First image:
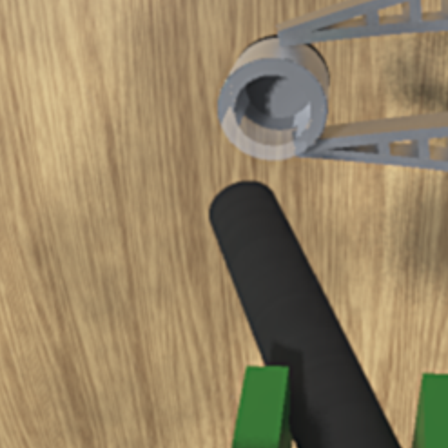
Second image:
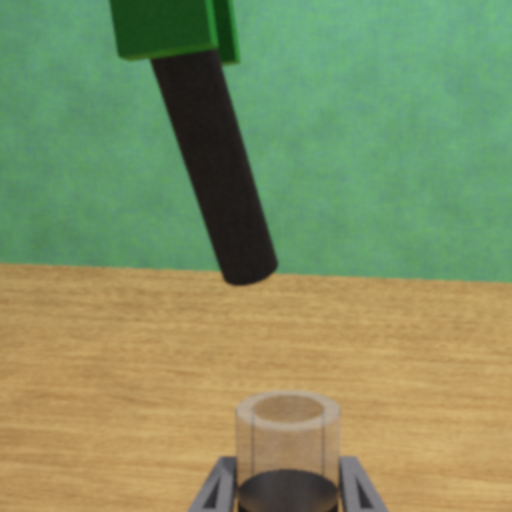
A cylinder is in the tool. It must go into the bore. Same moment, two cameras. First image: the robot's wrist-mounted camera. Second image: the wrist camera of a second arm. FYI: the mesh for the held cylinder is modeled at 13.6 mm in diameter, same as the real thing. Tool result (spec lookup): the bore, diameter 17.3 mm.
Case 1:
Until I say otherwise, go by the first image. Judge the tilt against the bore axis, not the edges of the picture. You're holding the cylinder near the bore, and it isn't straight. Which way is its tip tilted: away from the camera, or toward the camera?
toward
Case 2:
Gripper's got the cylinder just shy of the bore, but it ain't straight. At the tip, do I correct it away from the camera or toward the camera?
Away
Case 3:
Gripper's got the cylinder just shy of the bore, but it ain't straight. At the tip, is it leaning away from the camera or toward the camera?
Toward
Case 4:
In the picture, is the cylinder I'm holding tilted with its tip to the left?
Yes
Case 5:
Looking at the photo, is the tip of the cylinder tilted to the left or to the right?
To the left.
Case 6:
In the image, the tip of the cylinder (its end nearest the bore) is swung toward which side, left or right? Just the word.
left
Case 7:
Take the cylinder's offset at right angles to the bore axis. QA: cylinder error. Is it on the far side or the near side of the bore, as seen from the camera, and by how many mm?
Far side, 10 mm
